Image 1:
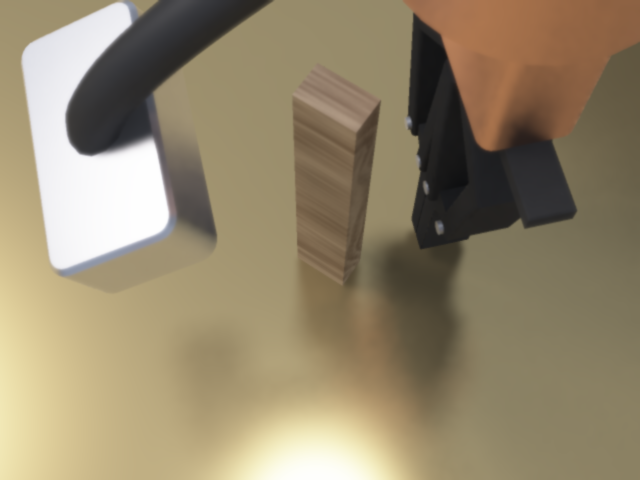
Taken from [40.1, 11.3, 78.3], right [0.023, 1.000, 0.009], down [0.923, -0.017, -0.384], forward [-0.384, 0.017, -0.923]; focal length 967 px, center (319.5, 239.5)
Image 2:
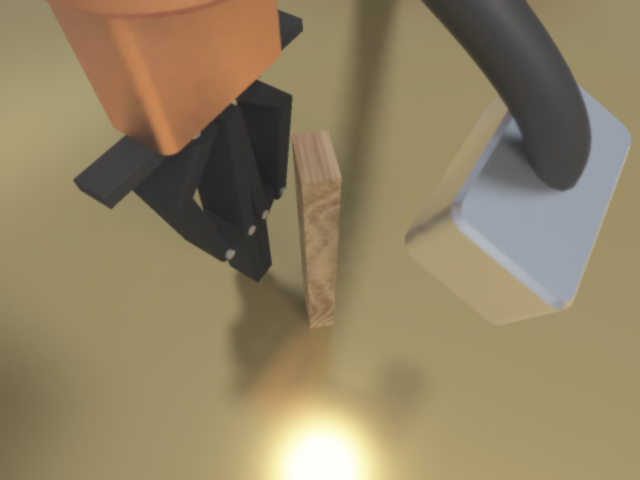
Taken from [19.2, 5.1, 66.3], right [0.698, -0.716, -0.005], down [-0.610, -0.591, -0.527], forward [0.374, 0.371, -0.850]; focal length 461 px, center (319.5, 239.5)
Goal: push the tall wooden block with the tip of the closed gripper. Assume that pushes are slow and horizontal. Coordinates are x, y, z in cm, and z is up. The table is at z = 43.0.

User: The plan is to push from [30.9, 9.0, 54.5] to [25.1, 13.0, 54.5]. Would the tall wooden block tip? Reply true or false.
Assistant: true
